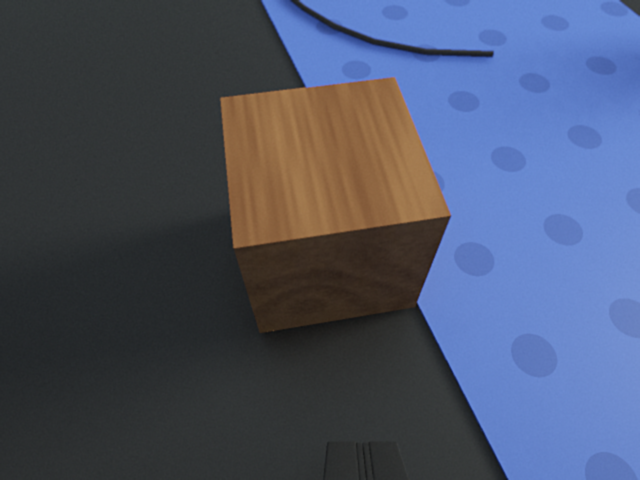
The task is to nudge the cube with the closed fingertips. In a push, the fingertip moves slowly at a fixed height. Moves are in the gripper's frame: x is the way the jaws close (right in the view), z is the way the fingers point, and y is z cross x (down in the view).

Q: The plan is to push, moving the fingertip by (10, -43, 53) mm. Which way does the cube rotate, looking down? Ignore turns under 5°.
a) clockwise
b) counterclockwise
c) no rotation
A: b

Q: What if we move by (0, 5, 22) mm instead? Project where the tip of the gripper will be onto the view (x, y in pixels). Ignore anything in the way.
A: (355, 422)
